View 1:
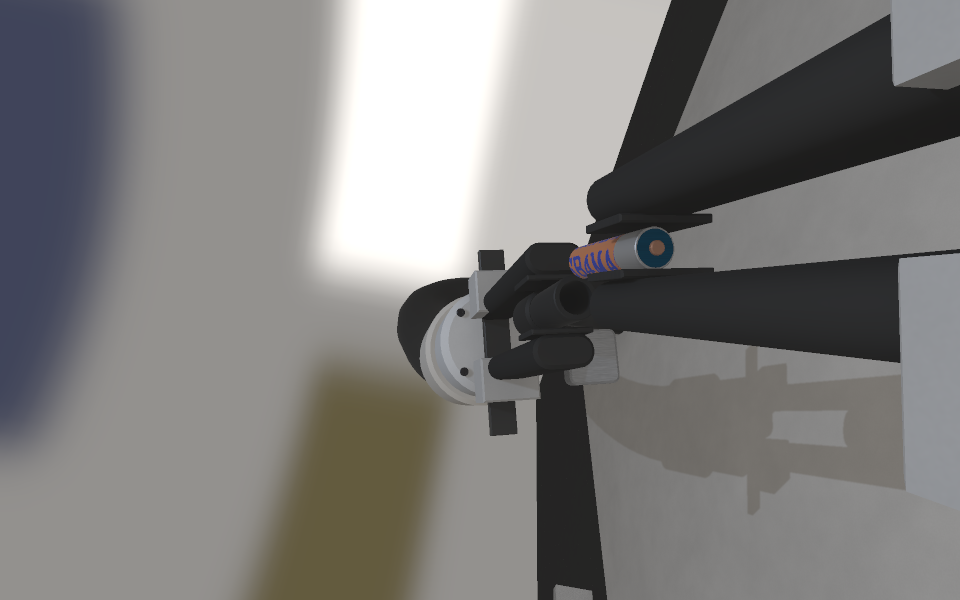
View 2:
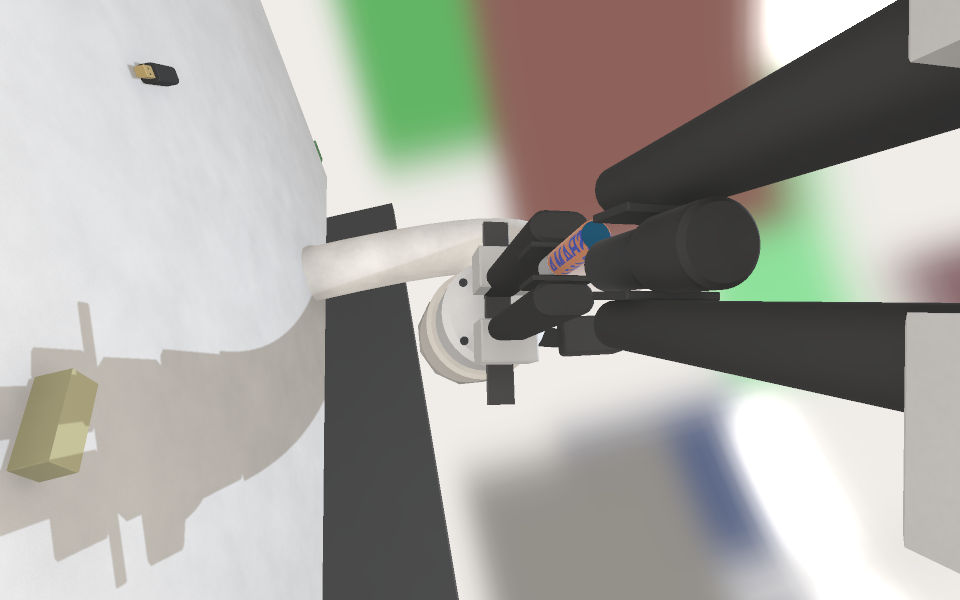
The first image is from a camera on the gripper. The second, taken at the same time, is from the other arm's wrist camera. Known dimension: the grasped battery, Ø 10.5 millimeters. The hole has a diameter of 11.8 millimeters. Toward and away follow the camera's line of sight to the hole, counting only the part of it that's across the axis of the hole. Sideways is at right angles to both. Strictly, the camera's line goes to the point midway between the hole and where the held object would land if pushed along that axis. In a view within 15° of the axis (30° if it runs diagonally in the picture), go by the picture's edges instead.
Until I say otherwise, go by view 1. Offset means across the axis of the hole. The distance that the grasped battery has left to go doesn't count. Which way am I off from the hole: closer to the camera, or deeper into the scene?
Deeper into the scene.

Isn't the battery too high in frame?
Yes

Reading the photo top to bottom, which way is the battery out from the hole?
Toward the top

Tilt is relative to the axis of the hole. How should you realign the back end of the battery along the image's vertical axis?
Tilt it up

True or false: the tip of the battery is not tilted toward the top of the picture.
False
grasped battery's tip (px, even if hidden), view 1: (583, 262)
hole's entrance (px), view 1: (576, 297)
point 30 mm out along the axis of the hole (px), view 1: (615, 278)
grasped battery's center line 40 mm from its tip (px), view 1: (647, 249)
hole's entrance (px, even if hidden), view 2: (608, 265)
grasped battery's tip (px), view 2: (595, 235)
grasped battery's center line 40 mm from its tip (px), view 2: (554, 267)
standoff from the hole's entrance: 8 mm
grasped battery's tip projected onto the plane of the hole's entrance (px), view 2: (607, 231)
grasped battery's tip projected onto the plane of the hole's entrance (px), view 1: (574, 268)
